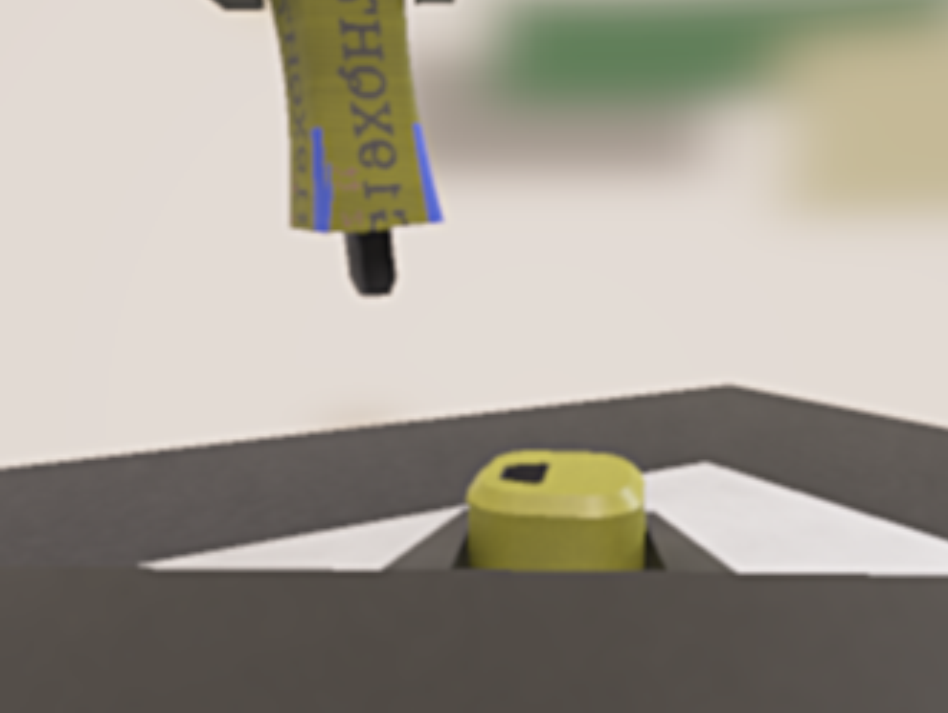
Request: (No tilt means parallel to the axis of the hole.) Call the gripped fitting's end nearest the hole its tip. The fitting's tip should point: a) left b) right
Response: a
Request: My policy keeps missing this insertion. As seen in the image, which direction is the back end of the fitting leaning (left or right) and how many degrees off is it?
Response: Left, 3.4 degrees
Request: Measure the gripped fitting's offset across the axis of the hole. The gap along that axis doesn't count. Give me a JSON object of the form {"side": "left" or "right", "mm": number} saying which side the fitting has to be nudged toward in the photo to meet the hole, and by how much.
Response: {"side": "right", "mm": 19.5}
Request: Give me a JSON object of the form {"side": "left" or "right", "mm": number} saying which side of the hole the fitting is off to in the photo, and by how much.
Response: {"side": "left", "mm": 19.5}
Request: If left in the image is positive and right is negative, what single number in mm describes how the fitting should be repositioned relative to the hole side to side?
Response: -19.5 mm
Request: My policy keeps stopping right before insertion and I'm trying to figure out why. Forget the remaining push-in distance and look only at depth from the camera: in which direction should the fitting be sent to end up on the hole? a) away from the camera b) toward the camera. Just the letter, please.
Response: b
